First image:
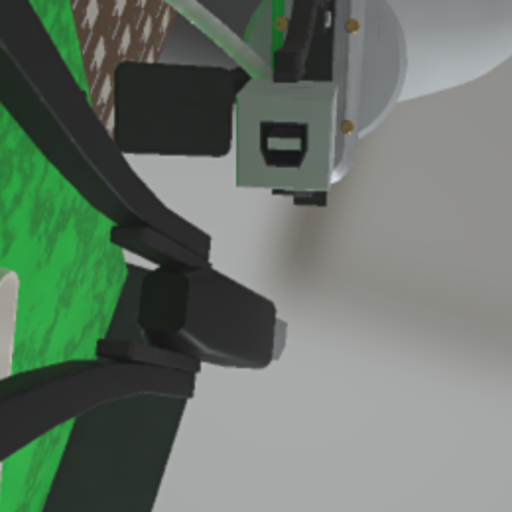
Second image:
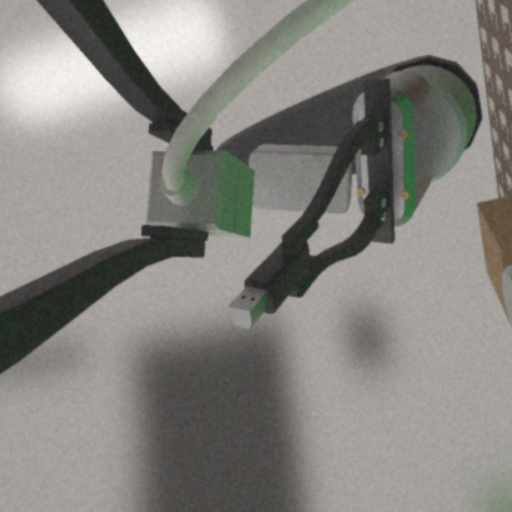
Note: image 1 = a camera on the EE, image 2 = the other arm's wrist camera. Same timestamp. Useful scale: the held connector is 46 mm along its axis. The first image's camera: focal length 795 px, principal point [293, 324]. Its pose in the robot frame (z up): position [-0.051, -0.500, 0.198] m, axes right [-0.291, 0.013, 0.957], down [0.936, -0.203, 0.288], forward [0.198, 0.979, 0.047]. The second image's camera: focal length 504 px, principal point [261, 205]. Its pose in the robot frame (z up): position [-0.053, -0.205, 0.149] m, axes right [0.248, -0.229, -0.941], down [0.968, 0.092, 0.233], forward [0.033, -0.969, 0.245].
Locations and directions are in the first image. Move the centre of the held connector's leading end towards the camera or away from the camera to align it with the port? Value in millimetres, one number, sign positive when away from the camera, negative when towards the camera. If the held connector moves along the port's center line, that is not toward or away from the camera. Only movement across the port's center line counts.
-31

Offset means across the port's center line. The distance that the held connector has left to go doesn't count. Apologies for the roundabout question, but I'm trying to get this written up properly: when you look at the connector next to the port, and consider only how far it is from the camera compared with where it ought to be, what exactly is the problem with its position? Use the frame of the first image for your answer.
It's too far from the camera

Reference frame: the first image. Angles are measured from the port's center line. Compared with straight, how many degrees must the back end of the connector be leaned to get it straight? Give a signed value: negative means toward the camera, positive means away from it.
+28°

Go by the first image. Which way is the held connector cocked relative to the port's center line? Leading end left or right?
right

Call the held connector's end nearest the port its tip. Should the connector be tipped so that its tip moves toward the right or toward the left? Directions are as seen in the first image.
Its tip should move toward the left.

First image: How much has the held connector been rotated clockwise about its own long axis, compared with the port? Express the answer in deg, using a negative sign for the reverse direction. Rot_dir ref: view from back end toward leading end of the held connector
-3

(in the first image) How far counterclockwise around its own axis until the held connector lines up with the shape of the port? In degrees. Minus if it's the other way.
-3
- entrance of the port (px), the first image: [283, 144]
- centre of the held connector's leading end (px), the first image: [266, 341]
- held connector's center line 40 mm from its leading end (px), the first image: [181, 308]
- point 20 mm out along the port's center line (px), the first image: [272, 169]
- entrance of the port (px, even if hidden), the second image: [220, 203]
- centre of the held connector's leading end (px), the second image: [240, 318]
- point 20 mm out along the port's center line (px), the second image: [243, 212]
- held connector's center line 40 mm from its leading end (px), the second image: [294, 257]
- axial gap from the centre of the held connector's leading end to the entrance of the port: 23 mm
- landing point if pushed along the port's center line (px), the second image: [213, 323]
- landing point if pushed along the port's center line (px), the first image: [278, 295]

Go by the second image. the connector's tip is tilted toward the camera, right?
no

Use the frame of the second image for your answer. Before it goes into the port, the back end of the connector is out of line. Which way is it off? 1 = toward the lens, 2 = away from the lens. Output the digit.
1

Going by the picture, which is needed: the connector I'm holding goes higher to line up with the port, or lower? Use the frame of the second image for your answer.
higher

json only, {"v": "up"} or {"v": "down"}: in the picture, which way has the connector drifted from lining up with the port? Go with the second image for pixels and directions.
{"v": "down"}
